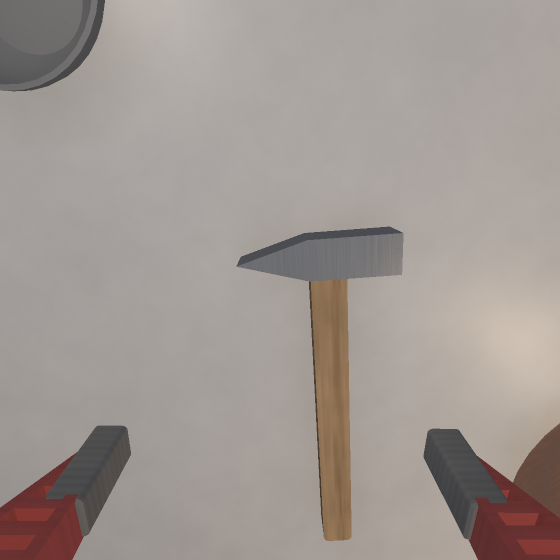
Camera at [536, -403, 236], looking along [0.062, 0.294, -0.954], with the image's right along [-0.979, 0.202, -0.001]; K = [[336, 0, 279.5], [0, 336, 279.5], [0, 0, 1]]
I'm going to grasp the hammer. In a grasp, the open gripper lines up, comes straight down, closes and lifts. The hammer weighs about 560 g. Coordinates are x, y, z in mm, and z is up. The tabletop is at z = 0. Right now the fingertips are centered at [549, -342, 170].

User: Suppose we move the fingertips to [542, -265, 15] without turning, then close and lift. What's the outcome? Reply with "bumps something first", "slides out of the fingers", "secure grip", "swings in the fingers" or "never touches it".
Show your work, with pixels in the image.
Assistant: Open fingertips: [261, 364] and [357, 365]
Their height above the table: 15 mm
Way in: clear.
The fingers overlap it by 6 mm from their tips.
Width at the pads: 25 mm
Once gripped, the pads press on it about 5° from head-on.
Weight: about 560 g
Center of mass: [332, 279], 67 mm horizontally from the middle of where it's gripped
That's more twist than the pads can resist.
Answer: swings in the fingers
